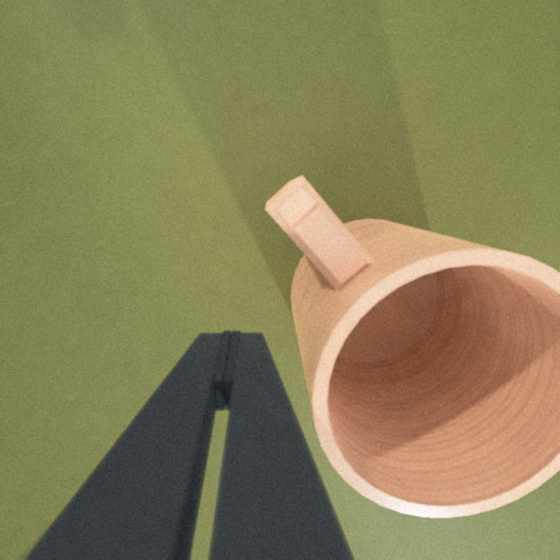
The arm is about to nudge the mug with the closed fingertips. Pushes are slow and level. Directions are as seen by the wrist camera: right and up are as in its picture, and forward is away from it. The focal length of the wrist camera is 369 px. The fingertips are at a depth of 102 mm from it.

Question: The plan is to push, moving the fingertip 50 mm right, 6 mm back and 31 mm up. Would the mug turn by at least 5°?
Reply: Yes.
